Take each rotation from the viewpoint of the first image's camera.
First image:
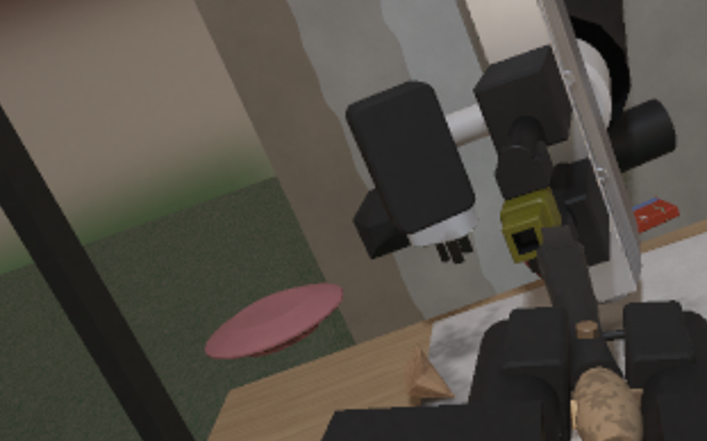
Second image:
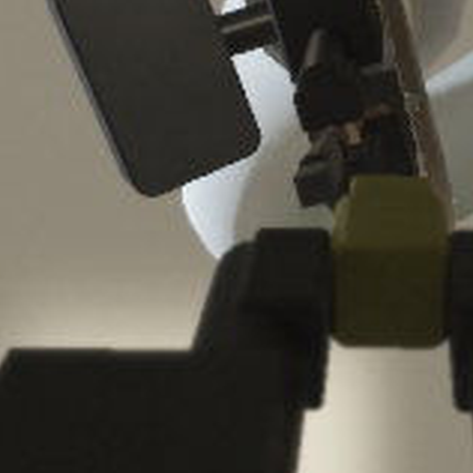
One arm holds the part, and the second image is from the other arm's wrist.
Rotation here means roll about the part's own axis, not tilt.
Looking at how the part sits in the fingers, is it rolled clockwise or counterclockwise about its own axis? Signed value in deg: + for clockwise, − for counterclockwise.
0
